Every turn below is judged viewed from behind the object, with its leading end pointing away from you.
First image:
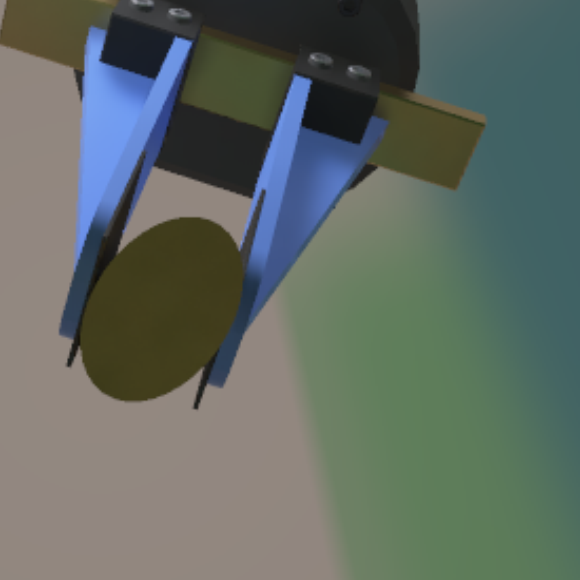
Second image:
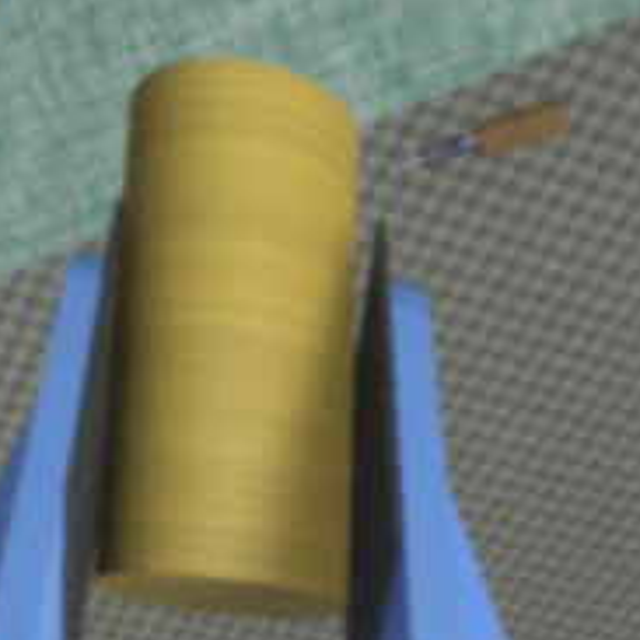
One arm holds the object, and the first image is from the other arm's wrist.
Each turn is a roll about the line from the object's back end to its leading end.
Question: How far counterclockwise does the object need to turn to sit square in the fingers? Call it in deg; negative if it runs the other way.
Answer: -16.7
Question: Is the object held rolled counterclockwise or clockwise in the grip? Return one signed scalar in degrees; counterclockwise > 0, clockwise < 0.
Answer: 16.7
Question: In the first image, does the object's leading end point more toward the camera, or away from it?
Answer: Toward
